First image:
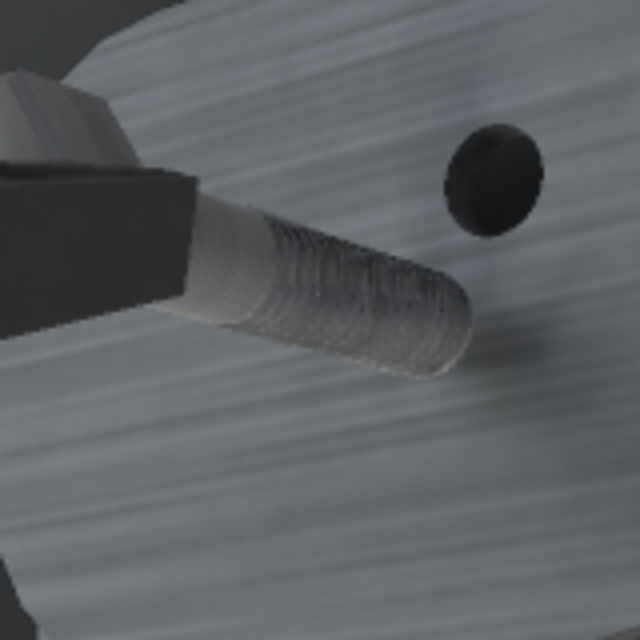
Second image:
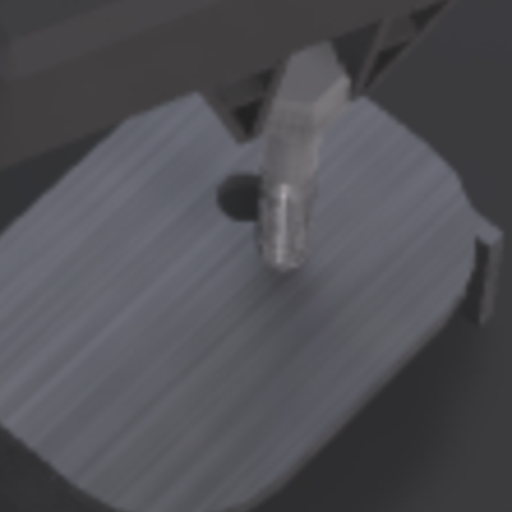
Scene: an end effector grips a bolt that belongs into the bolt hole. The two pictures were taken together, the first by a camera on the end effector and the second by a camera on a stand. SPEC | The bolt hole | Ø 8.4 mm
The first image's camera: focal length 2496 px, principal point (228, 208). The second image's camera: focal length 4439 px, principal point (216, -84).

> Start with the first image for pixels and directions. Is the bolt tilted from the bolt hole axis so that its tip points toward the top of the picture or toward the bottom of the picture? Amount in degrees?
0 deg
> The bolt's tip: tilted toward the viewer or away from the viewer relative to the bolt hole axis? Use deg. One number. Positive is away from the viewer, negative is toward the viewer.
0
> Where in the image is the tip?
(428, 326)
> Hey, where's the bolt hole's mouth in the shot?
(493, 180)
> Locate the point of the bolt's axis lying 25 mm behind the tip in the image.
(209, 259)
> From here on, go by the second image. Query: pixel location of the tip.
(282, 246)
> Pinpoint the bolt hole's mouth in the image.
(245, 197)
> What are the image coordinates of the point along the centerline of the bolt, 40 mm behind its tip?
(294, 94)
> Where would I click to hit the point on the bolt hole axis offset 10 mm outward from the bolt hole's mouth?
(247, 161)
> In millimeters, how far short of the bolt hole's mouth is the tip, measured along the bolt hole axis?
3.6 mm
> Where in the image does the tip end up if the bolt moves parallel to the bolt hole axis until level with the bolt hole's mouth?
(282, 258)
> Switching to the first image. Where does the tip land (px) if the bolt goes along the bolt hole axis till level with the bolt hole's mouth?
(456, 334)
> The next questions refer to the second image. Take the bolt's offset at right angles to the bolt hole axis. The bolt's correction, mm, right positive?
-5.8 mm
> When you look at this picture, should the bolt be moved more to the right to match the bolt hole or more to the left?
left
